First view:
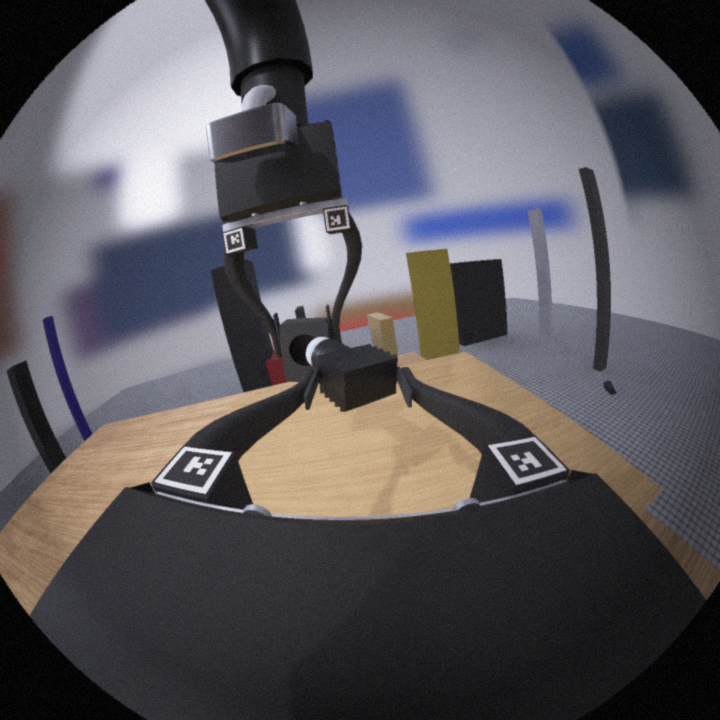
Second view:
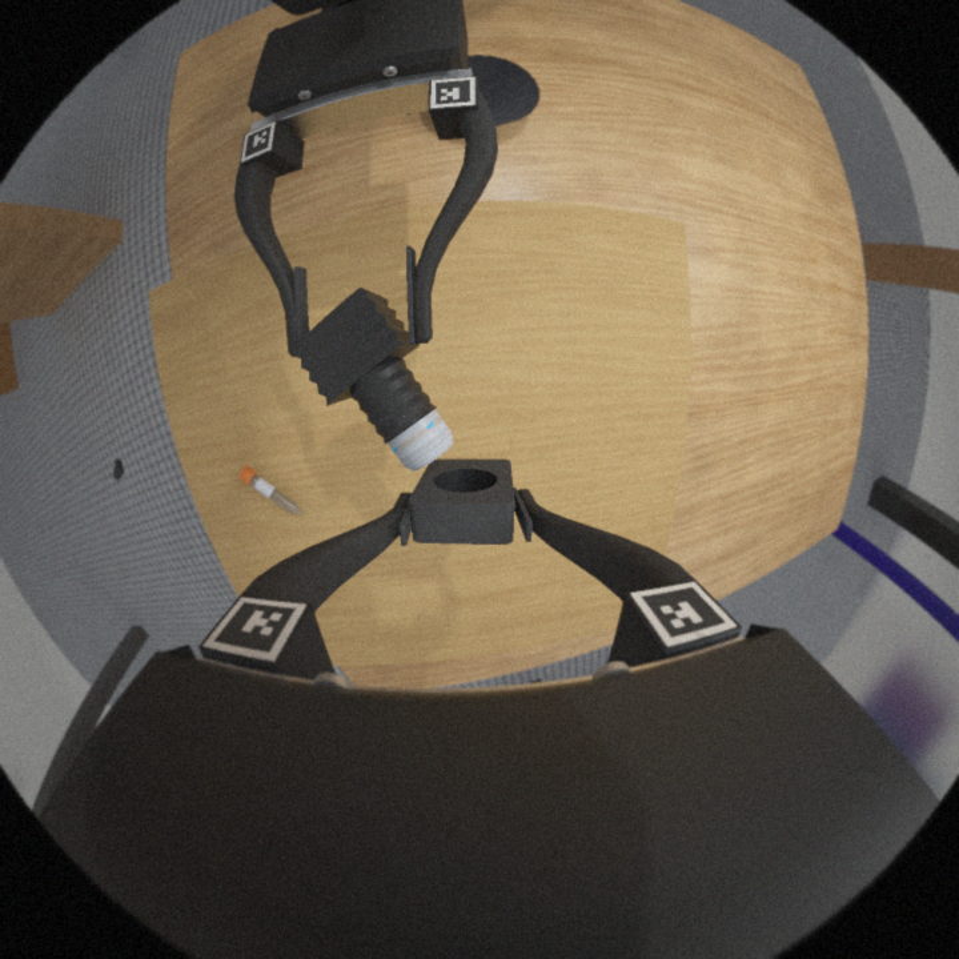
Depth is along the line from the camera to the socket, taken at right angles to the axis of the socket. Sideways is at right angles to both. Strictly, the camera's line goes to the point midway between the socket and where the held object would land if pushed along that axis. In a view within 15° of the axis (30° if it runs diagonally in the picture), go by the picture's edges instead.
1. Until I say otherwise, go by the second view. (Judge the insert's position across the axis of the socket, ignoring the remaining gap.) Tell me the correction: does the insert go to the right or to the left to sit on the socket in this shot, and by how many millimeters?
To the right, 12.2 millimeters
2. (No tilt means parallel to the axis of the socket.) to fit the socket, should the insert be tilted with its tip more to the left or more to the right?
left
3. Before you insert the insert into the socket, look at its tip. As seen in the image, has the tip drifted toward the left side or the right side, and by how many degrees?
The right side, 32 degrees
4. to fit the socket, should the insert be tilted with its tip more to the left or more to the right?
left
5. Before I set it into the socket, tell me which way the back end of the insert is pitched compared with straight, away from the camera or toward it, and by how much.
Away from the camera by 7°
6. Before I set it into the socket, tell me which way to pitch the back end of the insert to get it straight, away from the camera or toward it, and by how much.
Toward the camera by 7°
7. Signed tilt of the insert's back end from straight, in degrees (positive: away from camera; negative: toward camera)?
+7°
